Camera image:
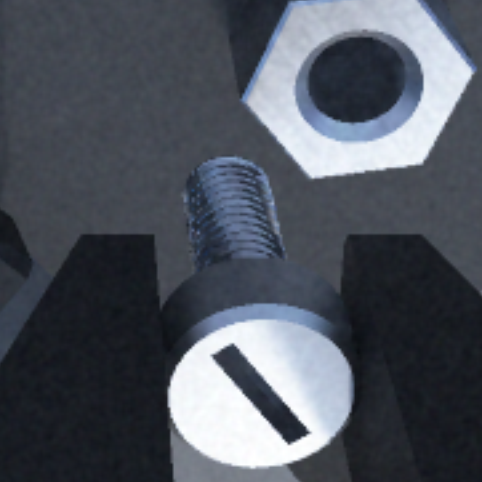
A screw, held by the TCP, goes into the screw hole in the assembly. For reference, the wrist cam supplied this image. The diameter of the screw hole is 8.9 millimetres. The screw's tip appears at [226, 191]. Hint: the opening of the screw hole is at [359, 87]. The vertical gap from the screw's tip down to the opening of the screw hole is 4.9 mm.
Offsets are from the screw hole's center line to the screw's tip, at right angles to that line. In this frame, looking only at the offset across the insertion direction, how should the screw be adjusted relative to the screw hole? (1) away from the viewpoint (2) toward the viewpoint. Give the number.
2
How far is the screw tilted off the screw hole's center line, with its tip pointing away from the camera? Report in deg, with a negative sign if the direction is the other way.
0
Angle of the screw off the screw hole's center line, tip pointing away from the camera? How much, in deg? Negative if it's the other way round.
0
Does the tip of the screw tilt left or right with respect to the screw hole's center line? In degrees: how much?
0 degrees
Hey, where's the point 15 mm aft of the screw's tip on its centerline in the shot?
[243, 292]
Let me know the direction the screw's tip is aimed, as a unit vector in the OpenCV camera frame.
[-0.01, -0.43, 0.90]
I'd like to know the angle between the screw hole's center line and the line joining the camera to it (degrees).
30 degrees
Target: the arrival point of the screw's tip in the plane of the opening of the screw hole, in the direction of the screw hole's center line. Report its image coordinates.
[222, 162]
